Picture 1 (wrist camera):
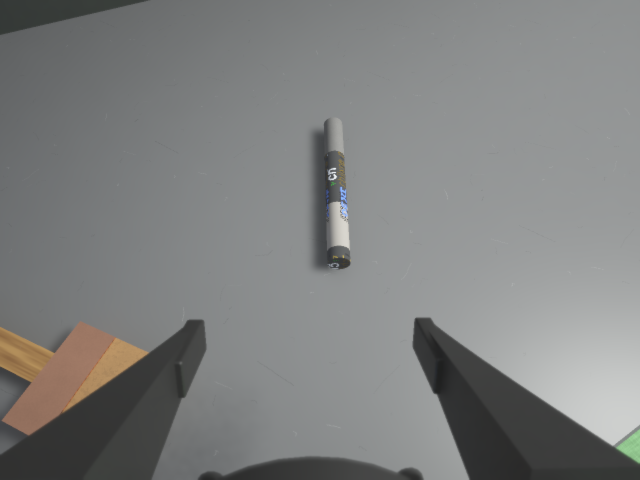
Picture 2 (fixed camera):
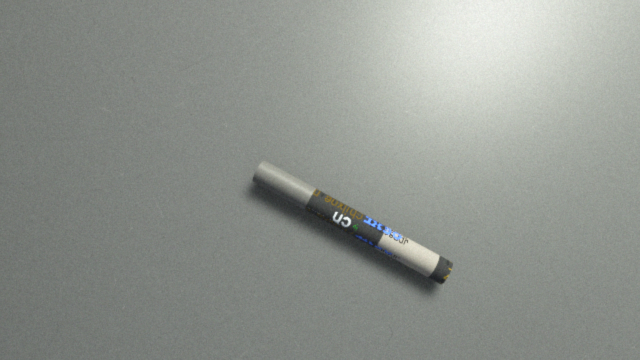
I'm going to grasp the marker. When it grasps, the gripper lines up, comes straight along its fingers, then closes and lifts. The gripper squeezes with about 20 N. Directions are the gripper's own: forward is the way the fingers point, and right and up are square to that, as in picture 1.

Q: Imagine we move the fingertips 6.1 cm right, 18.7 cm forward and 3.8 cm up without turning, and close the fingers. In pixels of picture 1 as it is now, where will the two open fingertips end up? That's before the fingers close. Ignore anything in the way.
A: (336, 171) and (435, 171)

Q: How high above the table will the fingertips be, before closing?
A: 1.0 cm

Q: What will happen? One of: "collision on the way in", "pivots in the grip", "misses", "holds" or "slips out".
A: collision on the way in
